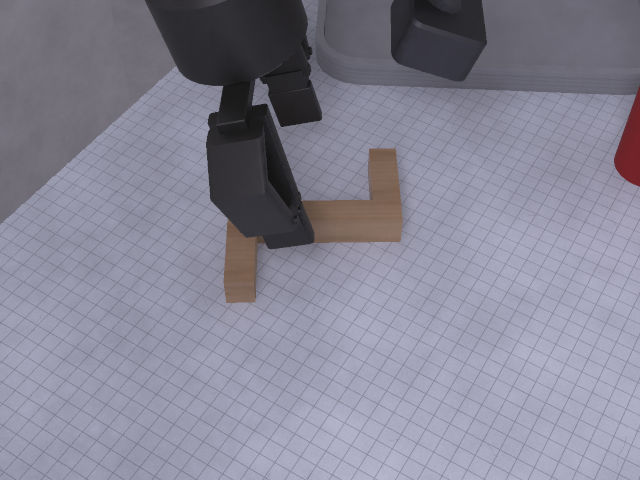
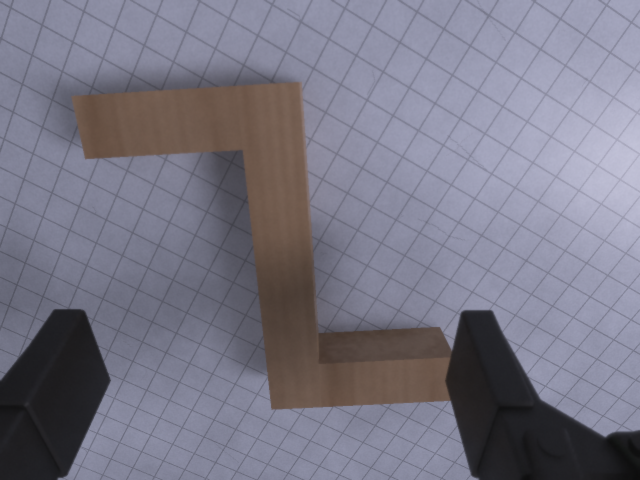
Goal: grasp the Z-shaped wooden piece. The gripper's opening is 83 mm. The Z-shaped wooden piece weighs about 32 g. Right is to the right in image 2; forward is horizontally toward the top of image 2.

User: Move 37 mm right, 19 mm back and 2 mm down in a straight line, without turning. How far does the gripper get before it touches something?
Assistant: All the way
